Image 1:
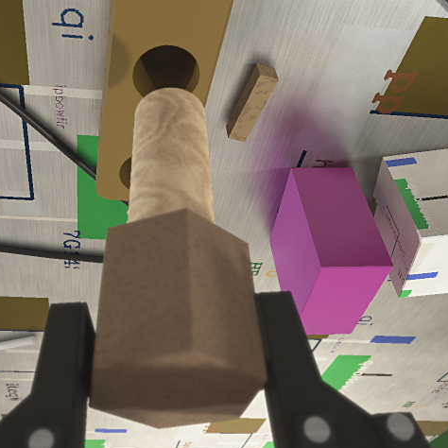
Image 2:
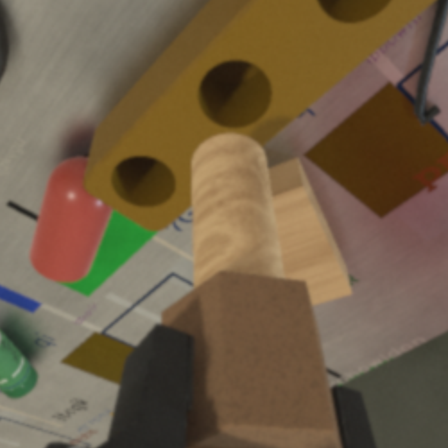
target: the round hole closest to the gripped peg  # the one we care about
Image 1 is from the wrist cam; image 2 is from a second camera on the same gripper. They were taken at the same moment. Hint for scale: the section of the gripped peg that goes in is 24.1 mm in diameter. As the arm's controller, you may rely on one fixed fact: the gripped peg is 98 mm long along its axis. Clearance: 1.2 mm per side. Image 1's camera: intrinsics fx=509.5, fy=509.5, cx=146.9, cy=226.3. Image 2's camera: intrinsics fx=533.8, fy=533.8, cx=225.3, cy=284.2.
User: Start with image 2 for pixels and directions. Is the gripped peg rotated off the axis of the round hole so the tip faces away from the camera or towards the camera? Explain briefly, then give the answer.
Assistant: Tip at (228,165)
50 mm back along its center line: (239,286)
If it were straight, that would be at (233,282)
The difference has a component of 4.2 px away from the camera
At about 2.49 px/mm, that's 4.2 / 2.49 = 1.7 mm
Its tail end leans asin(1.7 / 50) = 2° that way, so its tip points towards the camera
Answer: towards

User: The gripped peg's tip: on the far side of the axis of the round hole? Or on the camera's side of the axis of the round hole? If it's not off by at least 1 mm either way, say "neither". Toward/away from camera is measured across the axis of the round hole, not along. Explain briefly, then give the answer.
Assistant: Image 2: tip at (228,165), round hole at (235,95)
Image 1: tip at (169,118), round hole at (166,76)
Let g be the gap along the axis, d the offset away from image 2's camera, and s the offset to the right in image 2
s ≈ -3.2 mm
In image 2 it looks 20.9 mm out along the axis: 0.5 g + 0.87 d + 0.01 s = 20.9
In image 1 it looks 13.8 mm out along the axis: 0.54 g - 0.7 d + 0.46 s = 13.8
Solving: g = 34.1 mm, d = 4.5 mm
Answer: far side

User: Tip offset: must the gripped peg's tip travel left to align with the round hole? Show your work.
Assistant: Tip at (228,165), round hole at (235,95)
Gap along the axis ≈ 34.2 mm
Pushed straight in, it lands at (226,108)
Its miss has a component of 9.0 px left
Scale that way ≈ 2.78 px/mm
Offset = 9.0 / 2.78 = 3.2 mm
Answer: no

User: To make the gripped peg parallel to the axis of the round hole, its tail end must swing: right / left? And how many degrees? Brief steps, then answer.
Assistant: Tip at (228,165)
50 mm back along its center line: (239,286)
If it were straight, that would be at (233,282)
The difference has a component of 5.5 px right
At about 3.82 px/mm, that's 5.5 / 3.82 = 1.4 mm
Its tail end leans asin(1.4 / 50) = 2° that way, so its tip points left
Answer: left, 2°
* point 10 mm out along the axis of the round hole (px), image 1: (167,90)
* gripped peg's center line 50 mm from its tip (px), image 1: (171,228)
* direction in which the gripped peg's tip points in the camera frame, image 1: [0.02, -0.75, 0.66]
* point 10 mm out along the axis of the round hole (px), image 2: (235,111)
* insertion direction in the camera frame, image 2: [-0.02, -0.76, 0.65]
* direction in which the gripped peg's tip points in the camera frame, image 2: [-0.05, -0.78, 0.63]
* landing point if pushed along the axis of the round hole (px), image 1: (165,63)

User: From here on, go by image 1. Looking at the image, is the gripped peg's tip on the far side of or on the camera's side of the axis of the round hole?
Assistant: camera's side

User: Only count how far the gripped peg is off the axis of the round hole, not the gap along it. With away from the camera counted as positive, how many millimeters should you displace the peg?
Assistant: 5.6 mm

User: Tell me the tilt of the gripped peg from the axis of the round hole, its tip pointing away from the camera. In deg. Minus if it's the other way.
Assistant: 1
